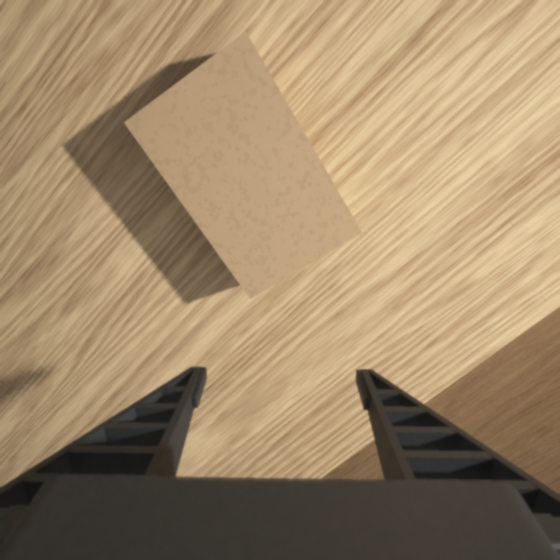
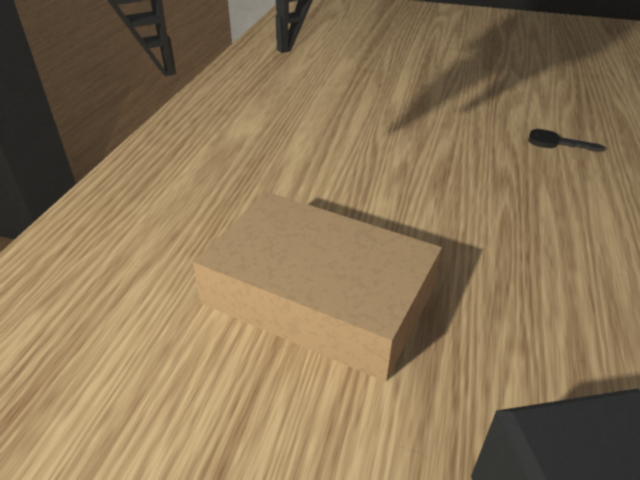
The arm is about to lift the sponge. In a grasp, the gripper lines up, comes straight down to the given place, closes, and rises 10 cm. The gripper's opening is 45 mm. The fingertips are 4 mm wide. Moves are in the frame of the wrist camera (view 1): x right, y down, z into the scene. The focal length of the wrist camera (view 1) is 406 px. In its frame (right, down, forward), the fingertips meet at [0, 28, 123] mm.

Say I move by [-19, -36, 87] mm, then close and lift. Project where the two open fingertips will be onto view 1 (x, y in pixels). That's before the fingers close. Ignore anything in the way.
[201, 265] and [288, 266]

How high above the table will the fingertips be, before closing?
6 mm

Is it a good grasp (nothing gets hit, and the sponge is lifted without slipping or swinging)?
No
